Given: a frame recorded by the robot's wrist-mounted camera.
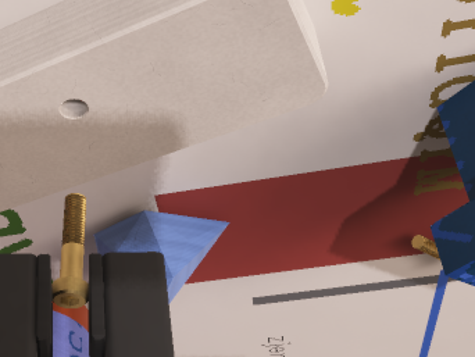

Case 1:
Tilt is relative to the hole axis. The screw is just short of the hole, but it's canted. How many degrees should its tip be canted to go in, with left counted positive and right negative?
+4°
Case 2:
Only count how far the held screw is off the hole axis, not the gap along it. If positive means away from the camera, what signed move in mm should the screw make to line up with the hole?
+3.8 mm
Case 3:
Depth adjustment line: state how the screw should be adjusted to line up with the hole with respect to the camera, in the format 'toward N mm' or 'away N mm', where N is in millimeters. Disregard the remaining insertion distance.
away 3.8 mm
